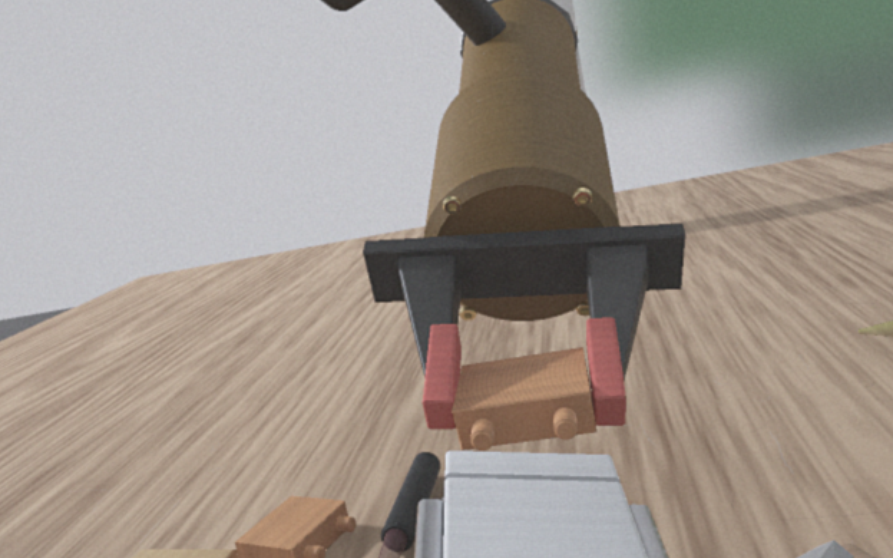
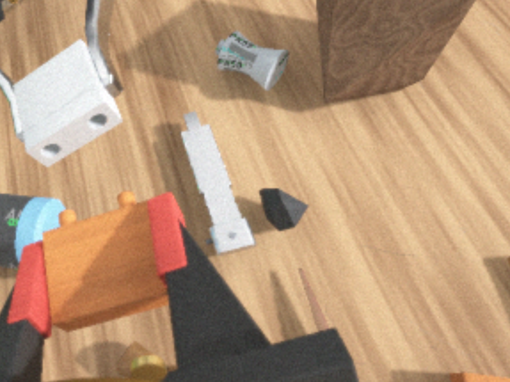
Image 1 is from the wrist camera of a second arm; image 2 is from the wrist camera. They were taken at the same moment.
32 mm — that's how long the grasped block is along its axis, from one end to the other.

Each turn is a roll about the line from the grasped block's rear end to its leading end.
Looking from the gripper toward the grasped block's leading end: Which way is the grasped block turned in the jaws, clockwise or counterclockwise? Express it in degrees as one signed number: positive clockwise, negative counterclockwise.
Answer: 7
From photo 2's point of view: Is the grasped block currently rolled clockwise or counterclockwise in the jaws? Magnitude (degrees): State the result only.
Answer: clockwise, 7°
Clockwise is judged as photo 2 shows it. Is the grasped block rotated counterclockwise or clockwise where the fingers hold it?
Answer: clockwise
